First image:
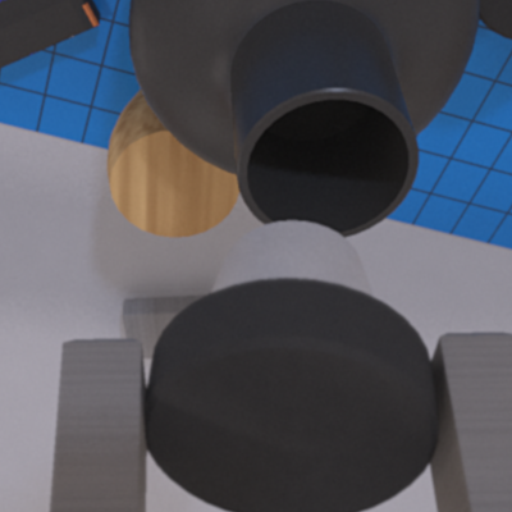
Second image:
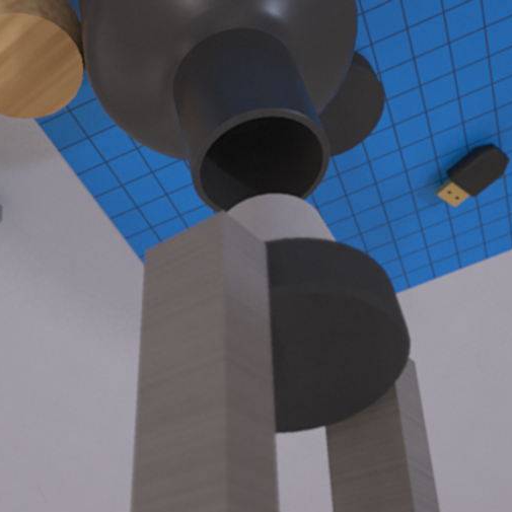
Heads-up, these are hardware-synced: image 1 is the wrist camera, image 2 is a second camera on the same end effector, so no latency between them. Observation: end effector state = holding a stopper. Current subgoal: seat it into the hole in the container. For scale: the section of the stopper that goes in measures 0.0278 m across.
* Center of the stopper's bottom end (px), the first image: (292, 275)
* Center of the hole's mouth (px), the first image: (327, 171)
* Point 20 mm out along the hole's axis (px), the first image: (340, 242)
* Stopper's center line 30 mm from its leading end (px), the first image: (287, 426)
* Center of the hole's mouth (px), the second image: (261, 168)
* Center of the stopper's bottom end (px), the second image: (269, 237)
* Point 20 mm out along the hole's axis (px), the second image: (281, 229)
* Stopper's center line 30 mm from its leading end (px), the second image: (292, 356)
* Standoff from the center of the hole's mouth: 28.8 mm
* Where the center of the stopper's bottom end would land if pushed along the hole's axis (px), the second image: (241, 146)
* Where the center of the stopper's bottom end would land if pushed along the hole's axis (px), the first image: (279, 168)

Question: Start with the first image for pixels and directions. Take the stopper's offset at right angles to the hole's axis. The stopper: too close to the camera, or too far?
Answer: Too close

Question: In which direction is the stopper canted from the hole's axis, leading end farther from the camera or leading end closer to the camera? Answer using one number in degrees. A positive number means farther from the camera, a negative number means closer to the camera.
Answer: -0.6

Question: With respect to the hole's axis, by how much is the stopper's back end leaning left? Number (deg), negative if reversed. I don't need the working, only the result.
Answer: 5.9
